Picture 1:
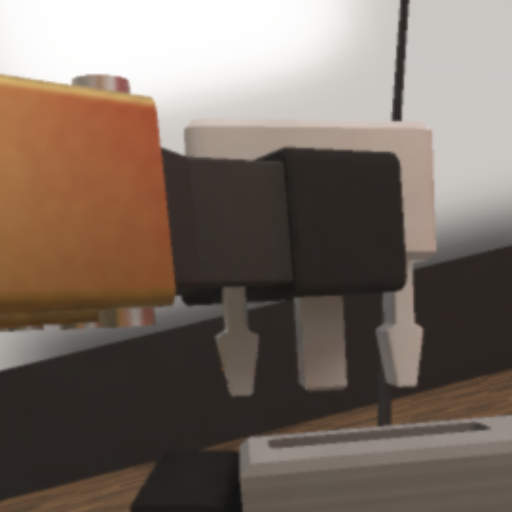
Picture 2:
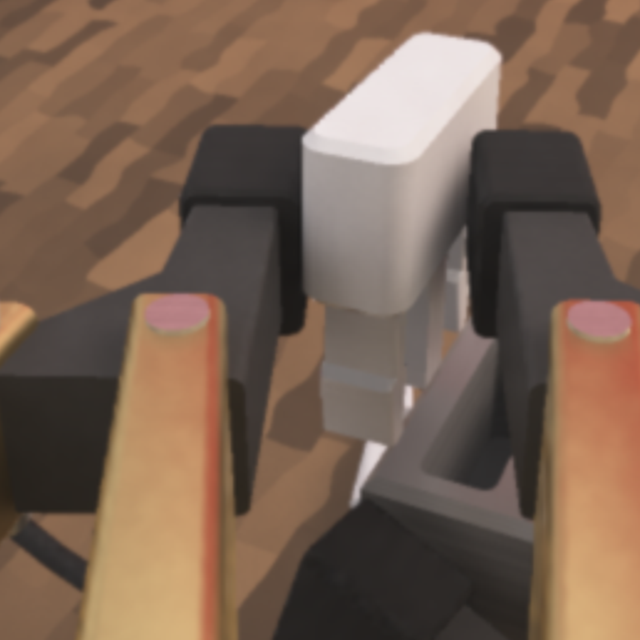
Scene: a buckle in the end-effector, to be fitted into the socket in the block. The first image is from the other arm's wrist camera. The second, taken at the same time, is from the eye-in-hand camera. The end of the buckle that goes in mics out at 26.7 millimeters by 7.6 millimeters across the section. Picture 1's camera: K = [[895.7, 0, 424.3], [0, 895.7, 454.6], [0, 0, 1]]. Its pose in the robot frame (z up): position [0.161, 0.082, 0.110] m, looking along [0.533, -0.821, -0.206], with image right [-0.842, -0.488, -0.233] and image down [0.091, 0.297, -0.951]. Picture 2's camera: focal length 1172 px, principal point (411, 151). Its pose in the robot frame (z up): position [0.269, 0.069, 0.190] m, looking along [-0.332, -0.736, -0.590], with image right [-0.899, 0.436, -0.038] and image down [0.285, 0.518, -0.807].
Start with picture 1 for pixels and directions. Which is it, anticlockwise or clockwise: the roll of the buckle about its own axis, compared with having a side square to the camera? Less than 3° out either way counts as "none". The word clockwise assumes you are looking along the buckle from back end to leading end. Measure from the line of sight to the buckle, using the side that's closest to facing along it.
anticlockwise
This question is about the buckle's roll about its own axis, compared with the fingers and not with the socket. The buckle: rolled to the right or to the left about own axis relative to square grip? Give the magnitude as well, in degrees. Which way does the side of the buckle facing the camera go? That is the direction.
20° left
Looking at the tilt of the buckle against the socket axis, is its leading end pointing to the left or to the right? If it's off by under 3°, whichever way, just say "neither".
neither
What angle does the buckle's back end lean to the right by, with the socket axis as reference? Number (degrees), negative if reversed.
1
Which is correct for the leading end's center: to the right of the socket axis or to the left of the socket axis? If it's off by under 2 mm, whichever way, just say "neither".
left
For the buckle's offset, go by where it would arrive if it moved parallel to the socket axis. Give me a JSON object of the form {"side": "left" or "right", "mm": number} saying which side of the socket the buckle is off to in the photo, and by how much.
{"side": "left", "mm": 6.8}
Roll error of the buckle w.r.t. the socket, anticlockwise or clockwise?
anticlockwise
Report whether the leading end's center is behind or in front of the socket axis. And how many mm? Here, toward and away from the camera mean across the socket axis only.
8.6 mm behind
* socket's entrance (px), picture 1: (379, 434)
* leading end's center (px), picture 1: (322, 388)
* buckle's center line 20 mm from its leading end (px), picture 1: (314, 233)
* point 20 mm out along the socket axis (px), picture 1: (368, 271)
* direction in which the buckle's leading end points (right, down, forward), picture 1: [0.03, 0.99, 0.17]
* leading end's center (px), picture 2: (399, 371)
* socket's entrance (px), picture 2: (496, 403)
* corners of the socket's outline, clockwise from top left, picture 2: (499, 328), (566, 345), (493, 493), (415, 471)
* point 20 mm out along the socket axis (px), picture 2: (506, 247)
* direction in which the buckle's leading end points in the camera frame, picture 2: [-0.04, 0.90, 0.43]
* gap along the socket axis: 5.5 mm
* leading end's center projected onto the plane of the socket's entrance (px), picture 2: (398, 412)
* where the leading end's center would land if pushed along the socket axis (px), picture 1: (325, 429)
